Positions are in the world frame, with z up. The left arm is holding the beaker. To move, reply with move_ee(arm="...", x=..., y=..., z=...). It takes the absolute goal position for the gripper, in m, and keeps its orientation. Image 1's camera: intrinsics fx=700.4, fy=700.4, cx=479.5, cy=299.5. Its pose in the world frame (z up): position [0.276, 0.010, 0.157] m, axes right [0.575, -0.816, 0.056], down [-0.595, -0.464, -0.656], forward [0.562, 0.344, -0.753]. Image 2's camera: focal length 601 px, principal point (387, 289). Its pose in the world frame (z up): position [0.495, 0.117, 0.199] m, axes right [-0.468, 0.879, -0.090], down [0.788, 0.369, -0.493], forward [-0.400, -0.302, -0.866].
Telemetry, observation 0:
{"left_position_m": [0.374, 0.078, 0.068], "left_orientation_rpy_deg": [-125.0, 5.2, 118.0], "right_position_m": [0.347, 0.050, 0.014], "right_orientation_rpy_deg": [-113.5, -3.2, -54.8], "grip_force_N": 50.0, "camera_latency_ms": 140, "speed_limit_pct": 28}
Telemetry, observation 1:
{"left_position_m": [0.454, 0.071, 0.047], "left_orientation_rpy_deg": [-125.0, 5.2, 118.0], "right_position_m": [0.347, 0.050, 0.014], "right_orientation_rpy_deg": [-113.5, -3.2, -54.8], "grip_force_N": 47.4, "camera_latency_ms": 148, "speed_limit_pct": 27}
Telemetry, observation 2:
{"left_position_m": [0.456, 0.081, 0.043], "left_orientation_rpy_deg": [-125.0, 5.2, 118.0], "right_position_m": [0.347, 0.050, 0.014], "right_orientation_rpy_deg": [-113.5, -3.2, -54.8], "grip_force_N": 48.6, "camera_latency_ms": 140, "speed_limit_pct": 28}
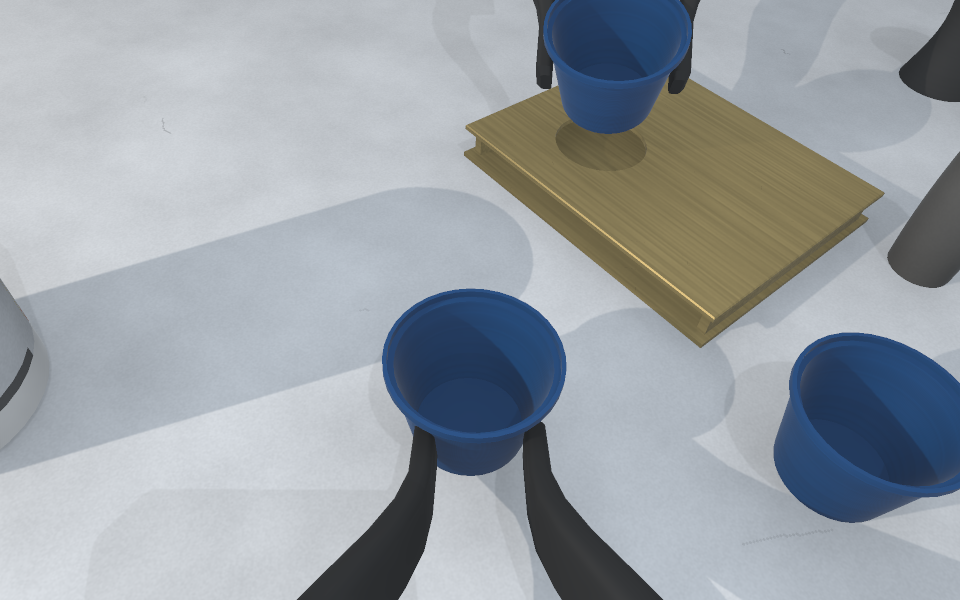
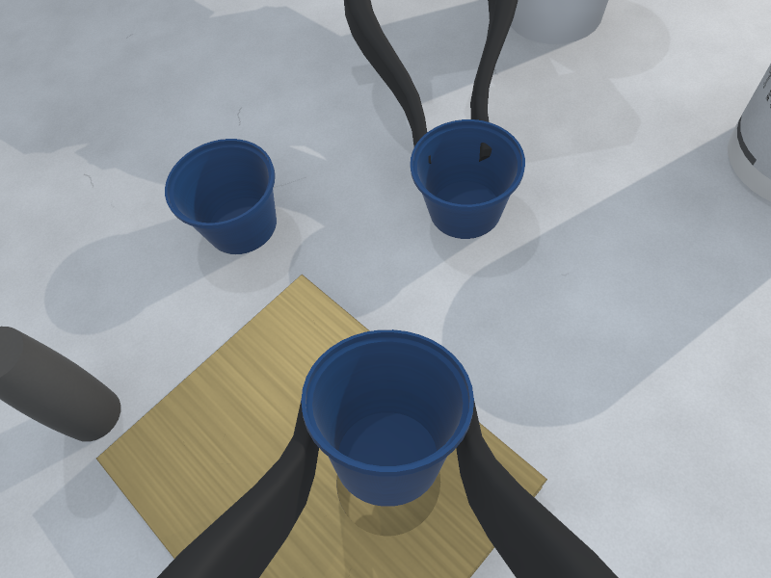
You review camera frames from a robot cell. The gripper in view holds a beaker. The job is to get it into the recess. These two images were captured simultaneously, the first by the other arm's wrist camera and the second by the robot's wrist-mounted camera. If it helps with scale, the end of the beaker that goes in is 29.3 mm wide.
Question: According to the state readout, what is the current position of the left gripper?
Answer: [0.456, 0.081, 0.043]
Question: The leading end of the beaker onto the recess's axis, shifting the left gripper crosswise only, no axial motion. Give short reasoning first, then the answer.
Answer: Now at [0.456, 0.081, 0.043]
Move by [0.003, 0.000, 0.000]
x: 0.456 + 0.003 = 0.459
y: 0.081 + 0.000 = 0.081
z: 0.043 + 0.000 = 0.043
=> move_ee(arm="left", x=0.459, y=0.081, z=0.043)
